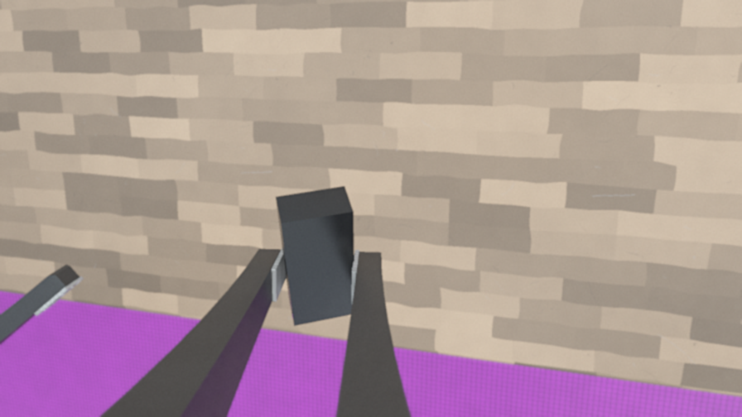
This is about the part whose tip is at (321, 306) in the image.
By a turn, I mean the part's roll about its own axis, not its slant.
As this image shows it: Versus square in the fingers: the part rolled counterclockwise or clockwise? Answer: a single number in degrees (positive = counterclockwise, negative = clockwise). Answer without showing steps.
16
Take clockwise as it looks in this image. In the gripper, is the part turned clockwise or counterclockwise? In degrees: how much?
16° counterclockwise
